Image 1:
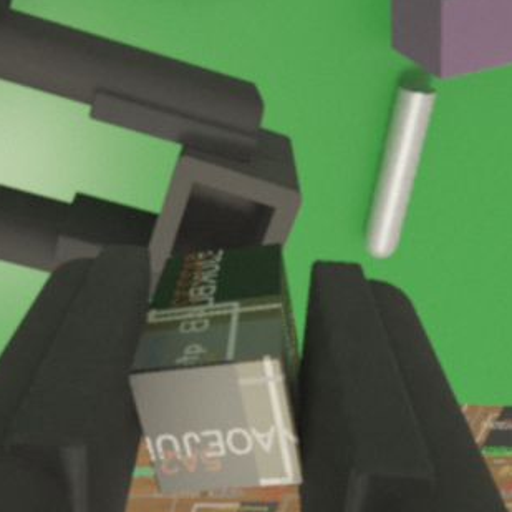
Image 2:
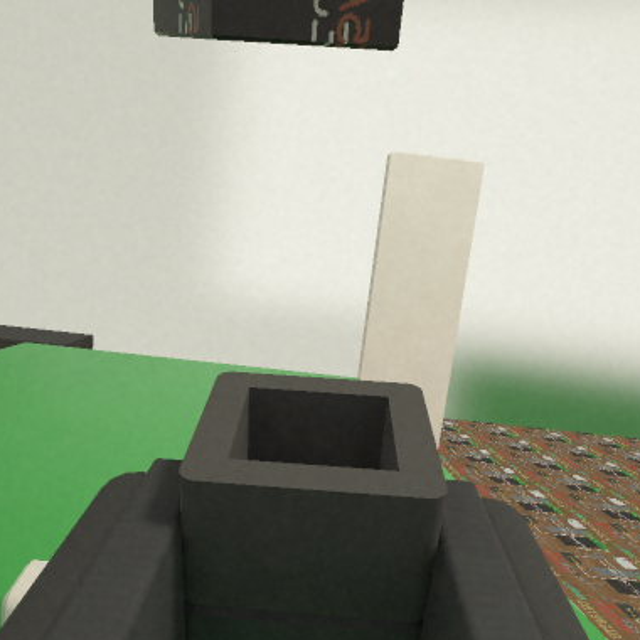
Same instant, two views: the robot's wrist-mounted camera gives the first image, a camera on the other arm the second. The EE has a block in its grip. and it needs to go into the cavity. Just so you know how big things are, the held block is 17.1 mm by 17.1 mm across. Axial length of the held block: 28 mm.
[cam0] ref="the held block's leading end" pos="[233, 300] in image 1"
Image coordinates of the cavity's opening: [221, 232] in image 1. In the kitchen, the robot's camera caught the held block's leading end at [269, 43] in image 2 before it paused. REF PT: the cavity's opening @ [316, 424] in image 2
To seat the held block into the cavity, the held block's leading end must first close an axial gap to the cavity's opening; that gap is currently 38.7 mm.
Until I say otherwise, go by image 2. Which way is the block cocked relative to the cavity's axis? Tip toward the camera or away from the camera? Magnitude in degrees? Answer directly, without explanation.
away, 1.8°
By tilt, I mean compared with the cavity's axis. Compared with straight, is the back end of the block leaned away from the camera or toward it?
Toward the camera
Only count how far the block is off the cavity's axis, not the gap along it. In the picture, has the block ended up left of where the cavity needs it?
Yes
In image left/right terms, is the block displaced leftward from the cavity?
Yes
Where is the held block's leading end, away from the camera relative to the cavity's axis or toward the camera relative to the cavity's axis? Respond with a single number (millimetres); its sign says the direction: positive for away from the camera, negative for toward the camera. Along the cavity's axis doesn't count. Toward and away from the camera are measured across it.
2.2
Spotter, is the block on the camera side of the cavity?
No
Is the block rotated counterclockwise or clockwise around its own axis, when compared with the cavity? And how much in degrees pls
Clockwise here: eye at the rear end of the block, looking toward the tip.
counterclockwise, 28.9°
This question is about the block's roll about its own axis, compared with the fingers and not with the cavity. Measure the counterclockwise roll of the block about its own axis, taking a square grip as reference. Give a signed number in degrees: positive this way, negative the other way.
14.2
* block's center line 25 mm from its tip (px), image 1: [219, 409]
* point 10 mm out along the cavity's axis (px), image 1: [218, 252]
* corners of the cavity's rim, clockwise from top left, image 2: [249, 387], [388, 396], [399, 471], [228, 458]
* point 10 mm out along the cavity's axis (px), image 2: [321, 344]
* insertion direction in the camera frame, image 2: [-0.04, 0.89, 0.46]
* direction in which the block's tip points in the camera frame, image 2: [-0.06, 0.87, 0.49]
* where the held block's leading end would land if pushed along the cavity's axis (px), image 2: [259, 413]
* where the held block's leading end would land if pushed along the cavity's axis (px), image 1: [239, 206]
